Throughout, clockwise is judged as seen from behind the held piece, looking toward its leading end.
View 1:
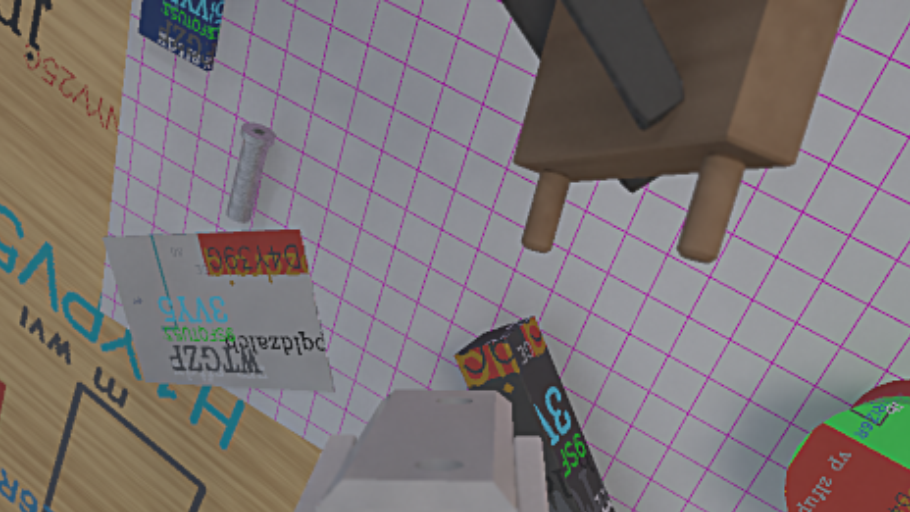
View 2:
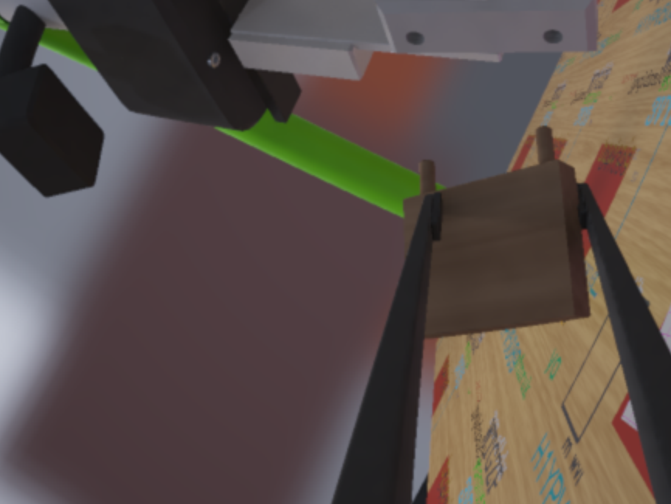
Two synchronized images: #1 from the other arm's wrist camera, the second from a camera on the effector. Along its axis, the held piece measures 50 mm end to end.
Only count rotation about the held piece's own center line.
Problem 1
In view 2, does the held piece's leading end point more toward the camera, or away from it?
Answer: Away
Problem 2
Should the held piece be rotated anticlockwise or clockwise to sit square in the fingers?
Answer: Clockwise
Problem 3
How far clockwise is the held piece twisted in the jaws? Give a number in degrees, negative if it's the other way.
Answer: -31
